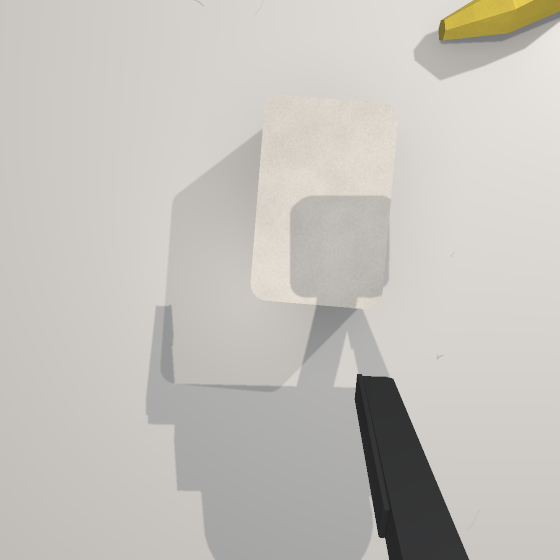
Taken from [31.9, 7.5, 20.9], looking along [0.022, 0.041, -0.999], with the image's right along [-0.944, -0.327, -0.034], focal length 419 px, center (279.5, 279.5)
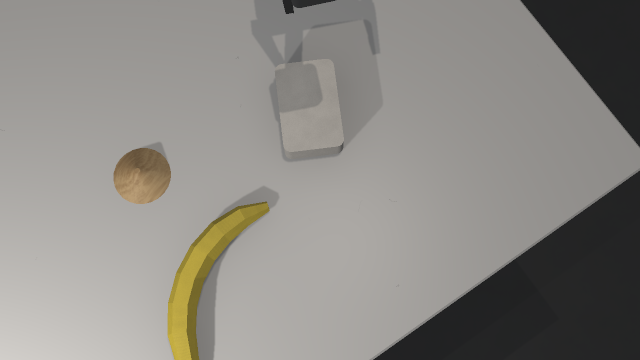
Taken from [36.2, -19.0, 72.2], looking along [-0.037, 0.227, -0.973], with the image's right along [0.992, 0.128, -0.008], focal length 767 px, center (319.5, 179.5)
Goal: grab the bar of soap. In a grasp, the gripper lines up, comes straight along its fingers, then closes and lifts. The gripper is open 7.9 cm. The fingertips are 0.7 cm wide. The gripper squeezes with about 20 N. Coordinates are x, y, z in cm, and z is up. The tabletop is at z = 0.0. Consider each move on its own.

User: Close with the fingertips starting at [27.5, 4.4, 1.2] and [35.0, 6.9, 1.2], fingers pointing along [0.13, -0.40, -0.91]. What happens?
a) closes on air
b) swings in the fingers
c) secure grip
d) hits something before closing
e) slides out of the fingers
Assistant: c

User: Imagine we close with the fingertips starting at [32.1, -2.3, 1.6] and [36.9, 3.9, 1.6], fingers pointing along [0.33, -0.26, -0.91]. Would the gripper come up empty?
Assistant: Yes.

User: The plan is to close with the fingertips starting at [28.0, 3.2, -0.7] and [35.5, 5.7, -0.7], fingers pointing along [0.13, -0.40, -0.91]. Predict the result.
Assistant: A finger hits the table on the way in.

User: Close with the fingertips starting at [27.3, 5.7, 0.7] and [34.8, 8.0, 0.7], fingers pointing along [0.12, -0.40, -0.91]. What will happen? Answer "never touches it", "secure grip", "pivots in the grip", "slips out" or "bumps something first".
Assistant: secure grip

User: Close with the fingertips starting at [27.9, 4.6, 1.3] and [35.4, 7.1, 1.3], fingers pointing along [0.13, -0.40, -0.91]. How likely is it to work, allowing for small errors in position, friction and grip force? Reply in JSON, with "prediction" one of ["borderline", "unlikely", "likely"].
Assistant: {"prediction": "likely"}

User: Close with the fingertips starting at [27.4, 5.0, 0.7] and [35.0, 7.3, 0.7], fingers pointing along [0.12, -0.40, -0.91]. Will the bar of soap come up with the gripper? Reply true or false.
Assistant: true

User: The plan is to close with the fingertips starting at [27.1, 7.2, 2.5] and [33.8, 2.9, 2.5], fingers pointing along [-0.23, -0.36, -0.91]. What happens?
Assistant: A finger hits the bar of soap on the way in.

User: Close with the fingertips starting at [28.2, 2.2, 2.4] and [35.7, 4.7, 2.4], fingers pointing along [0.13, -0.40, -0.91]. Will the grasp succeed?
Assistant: Yes.
